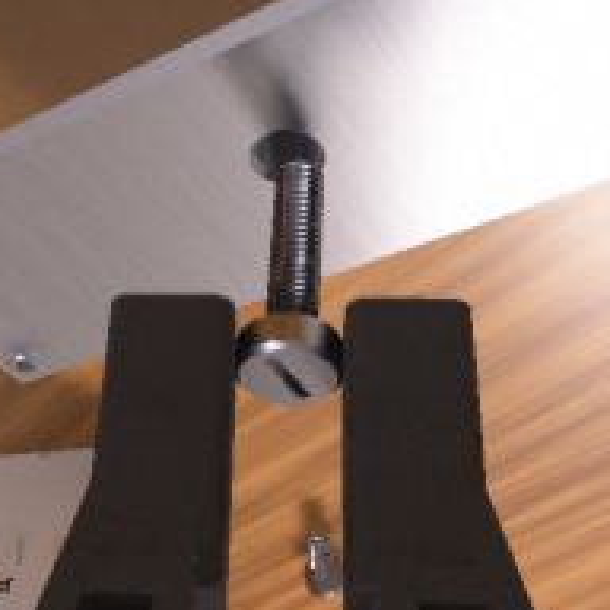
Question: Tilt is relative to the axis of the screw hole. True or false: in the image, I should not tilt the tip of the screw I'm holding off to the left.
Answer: False

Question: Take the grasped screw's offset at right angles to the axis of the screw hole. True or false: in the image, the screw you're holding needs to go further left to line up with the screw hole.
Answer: True

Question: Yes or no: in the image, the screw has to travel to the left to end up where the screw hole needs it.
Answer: Yes

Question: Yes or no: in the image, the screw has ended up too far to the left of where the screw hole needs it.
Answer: No
